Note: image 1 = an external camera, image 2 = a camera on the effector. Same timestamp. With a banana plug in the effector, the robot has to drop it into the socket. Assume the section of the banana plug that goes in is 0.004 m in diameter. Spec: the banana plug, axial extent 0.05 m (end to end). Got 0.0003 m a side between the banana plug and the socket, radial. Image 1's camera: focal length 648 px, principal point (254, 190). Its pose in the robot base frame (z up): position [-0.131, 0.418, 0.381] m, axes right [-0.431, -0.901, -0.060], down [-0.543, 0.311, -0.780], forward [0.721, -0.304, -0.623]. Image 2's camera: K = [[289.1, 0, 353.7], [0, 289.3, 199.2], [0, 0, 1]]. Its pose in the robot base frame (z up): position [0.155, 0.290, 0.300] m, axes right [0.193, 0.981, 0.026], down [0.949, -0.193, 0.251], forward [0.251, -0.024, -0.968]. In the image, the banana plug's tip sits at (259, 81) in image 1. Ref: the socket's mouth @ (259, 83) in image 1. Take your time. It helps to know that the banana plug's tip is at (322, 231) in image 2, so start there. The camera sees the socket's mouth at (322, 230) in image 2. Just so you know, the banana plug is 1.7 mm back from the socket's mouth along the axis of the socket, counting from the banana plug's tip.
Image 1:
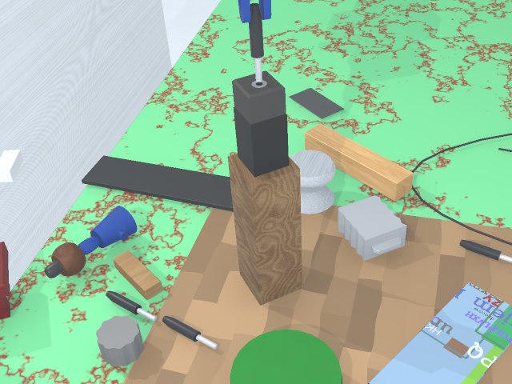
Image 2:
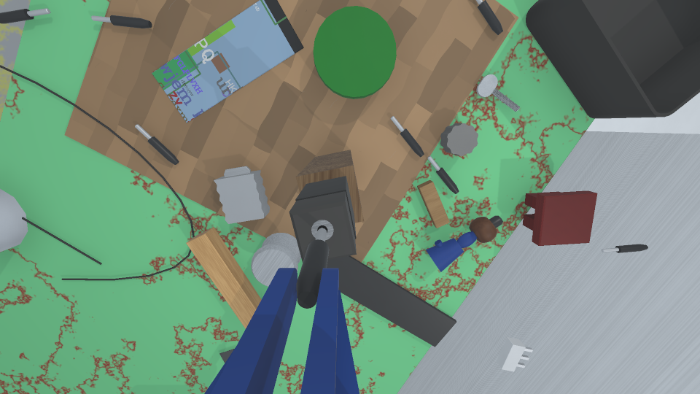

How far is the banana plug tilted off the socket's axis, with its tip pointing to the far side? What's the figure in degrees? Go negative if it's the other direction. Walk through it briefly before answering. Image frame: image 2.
Tip at (322, 231)
30 mm back along its center line: (314, 264)
If it were straight, that would be at (314, 264)
The difference has a component of 0.5 px to the far side
At about 2.74 px/mm, that's 0.5 / 2.74 = 0.2 mm
Its back end leans asin(0.2 / 30) = 0° that way
Final answer: 0
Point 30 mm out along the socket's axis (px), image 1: (256, 39)
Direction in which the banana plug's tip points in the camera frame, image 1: [0.06, 0.78, 0.62]
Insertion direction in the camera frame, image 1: [0.06, 0.78, 0.62]
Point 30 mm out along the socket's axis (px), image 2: (315, 261)
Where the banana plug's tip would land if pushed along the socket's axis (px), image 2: (322, 230)
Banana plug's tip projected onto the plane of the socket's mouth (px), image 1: (259, 83)
